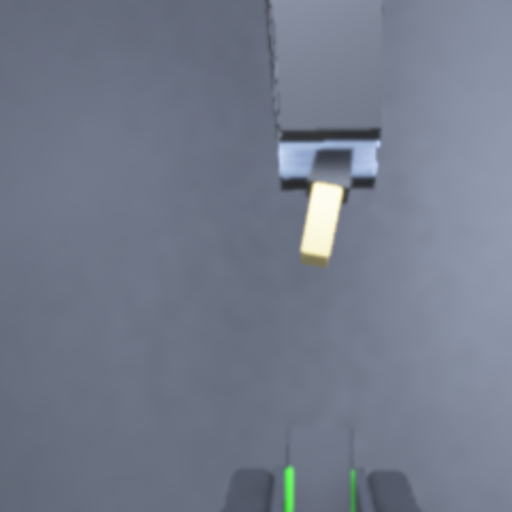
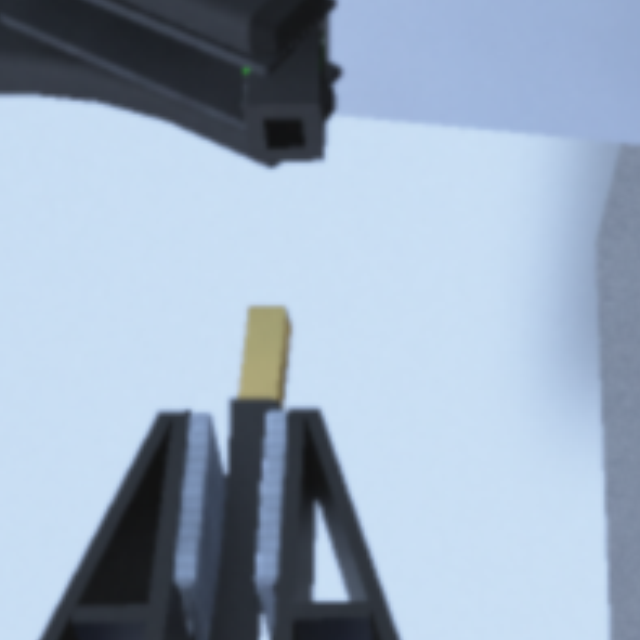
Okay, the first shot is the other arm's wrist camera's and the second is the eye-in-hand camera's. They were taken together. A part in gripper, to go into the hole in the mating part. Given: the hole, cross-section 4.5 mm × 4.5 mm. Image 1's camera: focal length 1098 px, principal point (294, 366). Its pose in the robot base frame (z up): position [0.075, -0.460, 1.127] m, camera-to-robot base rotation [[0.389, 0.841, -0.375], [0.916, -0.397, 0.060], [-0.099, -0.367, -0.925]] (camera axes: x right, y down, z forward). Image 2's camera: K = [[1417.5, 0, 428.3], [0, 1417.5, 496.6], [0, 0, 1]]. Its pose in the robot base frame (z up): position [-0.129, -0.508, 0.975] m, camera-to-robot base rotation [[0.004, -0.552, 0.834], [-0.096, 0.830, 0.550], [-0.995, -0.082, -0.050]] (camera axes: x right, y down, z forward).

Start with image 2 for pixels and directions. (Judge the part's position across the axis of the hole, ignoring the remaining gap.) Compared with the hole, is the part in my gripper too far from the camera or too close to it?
It's too close to the camera.
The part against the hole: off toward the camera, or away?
toward the camera
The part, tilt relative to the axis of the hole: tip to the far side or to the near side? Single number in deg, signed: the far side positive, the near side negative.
-10
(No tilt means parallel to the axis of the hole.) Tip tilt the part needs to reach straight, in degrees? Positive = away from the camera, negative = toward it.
+10°
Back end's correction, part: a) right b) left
a
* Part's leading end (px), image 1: (314, 260)
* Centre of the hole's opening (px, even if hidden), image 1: (319, 439)
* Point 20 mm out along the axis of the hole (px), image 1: (320, 307)
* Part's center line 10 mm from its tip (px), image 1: (325, 200)
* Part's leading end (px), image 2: (270, 315)
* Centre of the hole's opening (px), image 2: (284, 133)
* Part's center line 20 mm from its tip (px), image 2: (251, 492)
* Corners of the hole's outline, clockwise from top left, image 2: (262, 119), (302, 118), (306, 148), (267, 149)
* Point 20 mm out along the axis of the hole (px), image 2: (276, 265)
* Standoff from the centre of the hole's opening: 27.7 mm
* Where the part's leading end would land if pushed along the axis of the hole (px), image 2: (282, 127)
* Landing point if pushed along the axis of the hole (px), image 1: (312, 439)
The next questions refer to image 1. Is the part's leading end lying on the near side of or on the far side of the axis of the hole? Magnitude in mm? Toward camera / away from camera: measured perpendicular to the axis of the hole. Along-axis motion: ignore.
0.2 mm to the near side
